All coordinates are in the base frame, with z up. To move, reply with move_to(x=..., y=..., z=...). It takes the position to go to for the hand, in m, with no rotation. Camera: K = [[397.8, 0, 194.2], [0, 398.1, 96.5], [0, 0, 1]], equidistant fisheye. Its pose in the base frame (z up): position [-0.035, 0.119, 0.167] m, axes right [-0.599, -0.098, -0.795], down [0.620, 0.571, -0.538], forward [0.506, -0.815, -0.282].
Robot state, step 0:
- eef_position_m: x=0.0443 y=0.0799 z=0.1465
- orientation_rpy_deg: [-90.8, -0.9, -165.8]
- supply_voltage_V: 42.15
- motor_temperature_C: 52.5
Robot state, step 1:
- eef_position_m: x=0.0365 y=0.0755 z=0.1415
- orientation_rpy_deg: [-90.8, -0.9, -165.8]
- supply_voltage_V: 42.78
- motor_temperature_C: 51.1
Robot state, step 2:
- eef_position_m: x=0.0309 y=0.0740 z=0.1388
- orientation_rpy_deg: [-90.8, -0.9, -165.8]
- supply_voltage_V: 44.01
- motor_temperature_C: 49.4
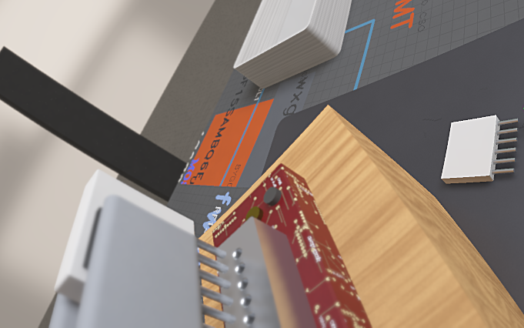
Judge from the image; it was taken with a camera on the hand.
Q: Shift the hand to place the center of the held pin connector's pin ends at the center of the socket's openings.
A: move_to(x=0.0284, y=0.0737, z=0.1363)
